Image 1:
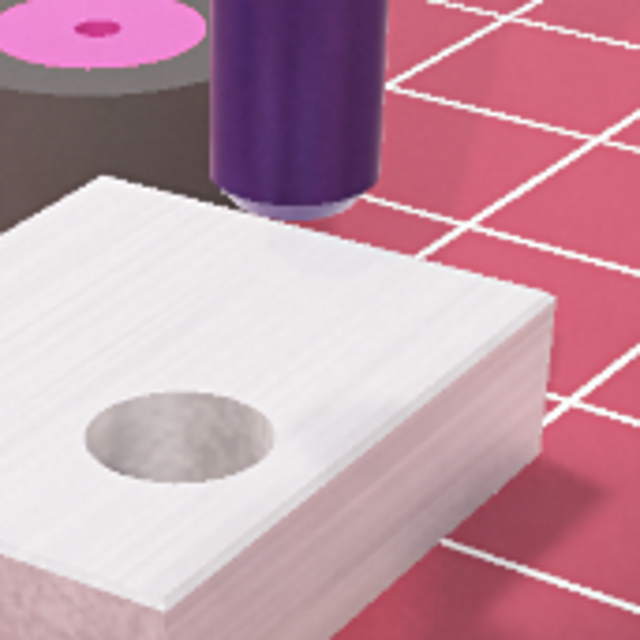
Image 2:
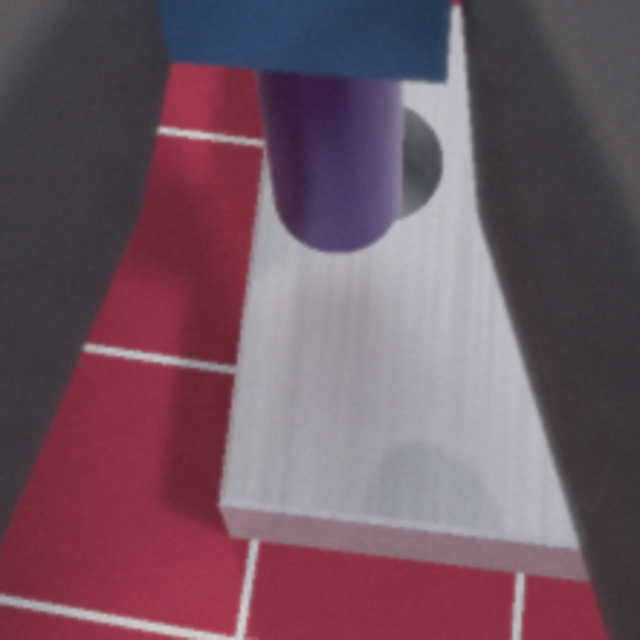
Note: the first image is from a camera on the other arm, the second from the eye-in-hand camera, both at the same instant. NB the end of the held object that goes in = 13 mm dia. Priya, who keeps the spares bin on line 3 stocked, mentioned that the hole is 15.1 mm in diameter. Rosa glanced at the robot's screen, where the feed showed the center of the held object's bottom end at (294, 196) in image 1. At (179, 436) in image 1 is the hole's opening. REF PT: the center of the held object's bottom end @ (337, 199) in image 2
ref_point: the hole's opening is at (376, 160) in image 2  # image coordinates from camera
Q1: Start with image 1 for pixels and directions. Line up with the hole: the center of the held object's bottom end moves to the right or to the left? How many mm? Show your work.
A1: Tip at (294, 196), hole at (179, 436)
Gap along the axis ≈ 15.9 mm
Pushed straight in, it lands at (289, 387)
Its miss has a component of 109.0 px to the right
Scale that way ≈ 12.53 px/mm
Offset = 109.0 / 12.53 = 8.7 mm
=> left, 8.7 mm
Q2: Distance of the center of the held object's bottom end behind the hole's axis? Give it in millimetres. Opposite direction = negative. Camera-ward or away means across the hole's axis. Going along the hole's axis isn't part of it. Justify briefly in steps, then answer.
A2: Image 1: tip at (294, 196), hole at (179, 436)
Image 2: tip at (337, 199), hole at (376, 160)
Let g be the gap along the axis, d the offset away from image 1's camera, and s the offset to the right in image 1
s ≈ 8.7 mm
In image 1 it looks 17.8 mm out along the axis: 0.88 g + 0.47 d - 0.01 s = 17.8
In image 2 it looks -4.0 mm out along the axis: 0.4 g - 0.81 d - 0.41 s = -4.0
Solving: g = 15.9 mm, d = 8.4 mm
=> 8.4
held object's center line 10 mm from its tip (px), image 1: (298, 63)
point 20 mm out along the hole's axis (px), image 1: (178, 186)
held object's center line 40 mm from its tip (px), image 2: (324, 8)
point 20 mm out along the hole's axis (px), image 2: (375, 80)
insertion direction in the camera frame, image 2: [0.10, 0.54, 0.84]
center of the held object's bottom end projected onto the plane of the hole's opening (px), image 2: (341, 256)
